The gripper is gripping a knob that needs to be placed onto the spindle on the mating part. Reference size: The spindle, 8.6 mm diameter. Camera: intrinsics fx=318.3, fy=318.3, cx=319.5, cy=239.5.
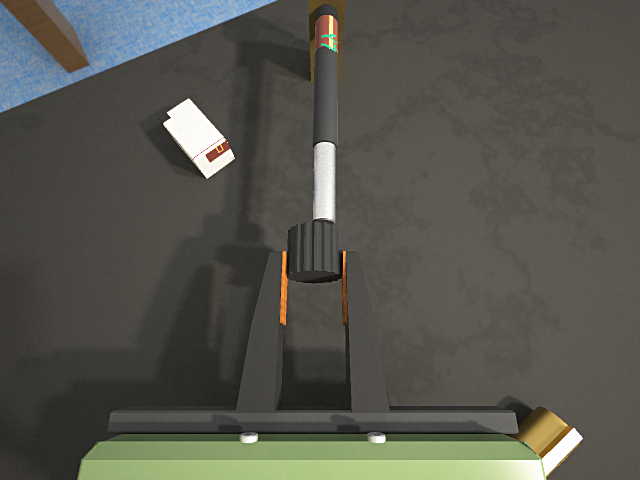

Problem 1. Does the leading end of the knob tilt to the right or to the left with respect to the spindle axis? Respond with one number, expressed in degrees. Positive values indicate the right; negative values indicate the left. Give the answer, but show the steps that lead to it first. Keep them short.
Leading end at (314, 232)
10 mm back along its center line: (314, 257)
If it were straight, that would be at (314, 257)
The difference has a component of 0.4 px to the right
At about 2.7 px/mm, that's 0.4 / 2.7 = 0.1 mm
Its tail end leans asin(0.1 / 10) = 1° that way, so its leading end points to the left
Answer: -1

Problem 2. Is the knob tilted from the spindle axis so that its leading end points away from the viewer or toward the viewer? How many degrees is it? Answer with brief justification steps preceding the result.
If it were straight, the knob would be seen about 72° from end-on
It's seen about 68° from end-on
Its tail end leans 72 - 68 = 4° toward the viewer, so its leading end points away from the viewer
Answer: 4° away

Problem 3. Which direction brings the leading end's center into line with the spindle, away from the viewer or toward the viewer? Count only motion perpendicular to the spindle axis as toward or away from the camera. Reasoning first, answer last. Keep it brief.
Leading end at (314, 232), spindle at (324, 223)
Gap along the axis ≈ 2.4 mm
Pushed straight on, it lands at (314, 226)
Its miss has a component of 3.2 px away from the viewer
Scale that way ≈ 0.88 px/mm
Offset = 3.2 / 0.88 = 3.6 mm
Answer: Toward
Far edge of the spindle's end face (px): (323, 226)
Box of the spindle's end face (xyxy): [314, 219, 334, 226]
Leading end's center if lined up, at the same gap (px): (324, 229)
